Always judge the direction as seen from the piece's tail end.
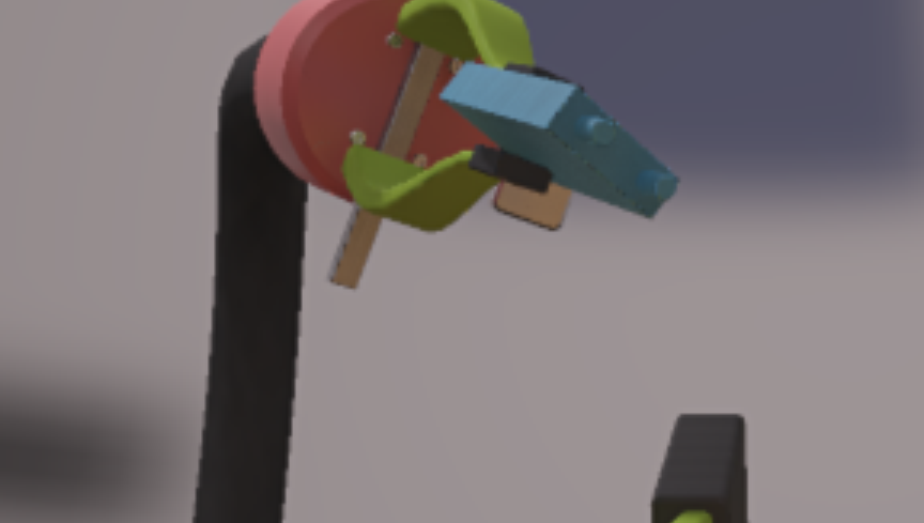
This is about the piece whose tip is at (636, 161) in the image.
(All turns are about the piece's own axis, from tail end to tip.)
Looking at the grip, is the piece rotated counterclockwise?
Yes
